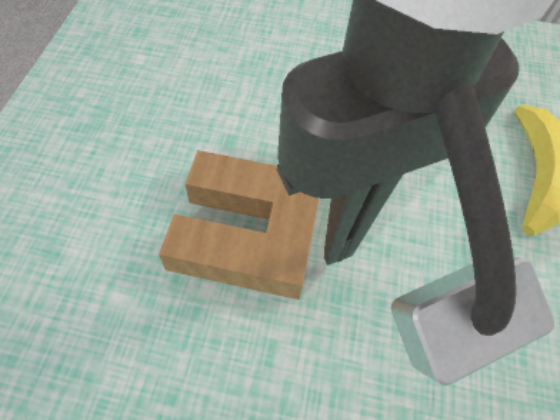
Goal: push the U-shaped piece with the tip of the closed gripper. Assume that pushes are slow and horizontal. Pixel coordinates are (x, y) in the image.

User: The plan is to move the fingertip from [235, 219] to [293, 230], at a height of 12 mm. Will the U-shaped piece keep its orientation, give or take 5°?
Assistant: Yes
